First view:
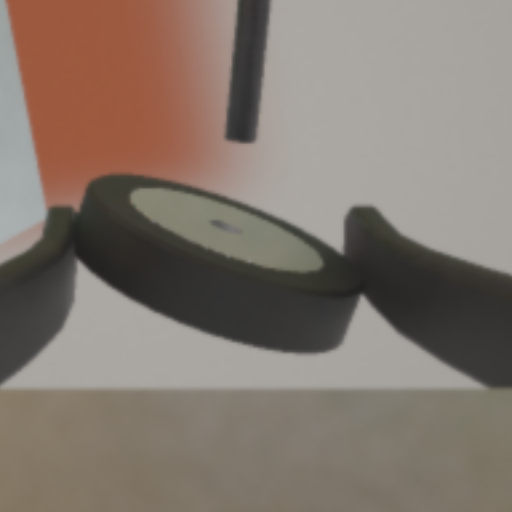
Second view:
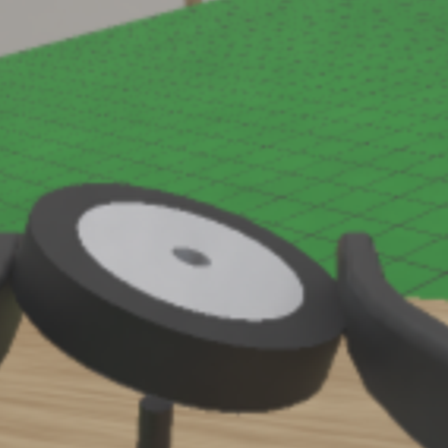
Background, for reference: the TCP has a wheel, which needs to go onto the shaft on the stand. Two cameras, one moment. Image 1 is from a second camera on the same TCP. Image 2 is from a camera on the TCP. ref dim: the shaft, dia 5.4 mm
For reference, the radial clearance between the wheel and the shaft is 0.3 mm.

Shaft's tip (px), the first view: (240, 139)
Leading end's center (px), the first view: (225, 226)
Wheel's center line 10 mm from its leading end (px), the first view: (206, 280)
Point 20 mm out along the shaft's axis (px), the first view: (228, 252)
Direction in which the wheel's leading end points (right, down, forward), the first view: [0.31, -0.93, -0.18]
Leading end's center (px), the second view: (170, 318)
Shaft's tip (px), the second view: (156, 402)
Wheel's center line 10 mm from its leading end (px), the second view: (191, 258)
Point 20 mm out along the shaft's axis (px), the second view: (164, 278)
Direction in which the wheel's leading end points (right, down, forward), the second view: [-0.31, 0.93, 0.19]
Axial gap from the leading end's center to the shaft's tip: 15 mm
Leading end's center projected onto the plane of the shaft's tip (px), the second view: (164, 410)
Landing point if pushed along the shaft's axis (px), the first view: (234, 141)
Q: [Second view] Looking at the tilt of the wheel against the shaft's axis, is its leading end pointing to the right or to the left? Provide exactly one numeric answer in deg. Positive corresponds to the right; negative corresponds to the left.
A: -14
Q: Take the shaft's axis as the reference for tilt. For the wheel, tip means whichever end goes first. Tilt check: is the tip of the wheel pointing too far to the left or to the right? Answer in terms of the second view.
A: left
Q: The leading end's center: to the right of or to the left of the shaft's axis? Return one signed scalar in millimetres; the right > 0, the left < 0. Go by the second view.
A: 1
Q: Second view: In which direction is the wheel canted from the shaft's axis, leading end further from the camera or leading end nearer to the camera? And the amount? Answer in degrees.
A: Further, 1 degree
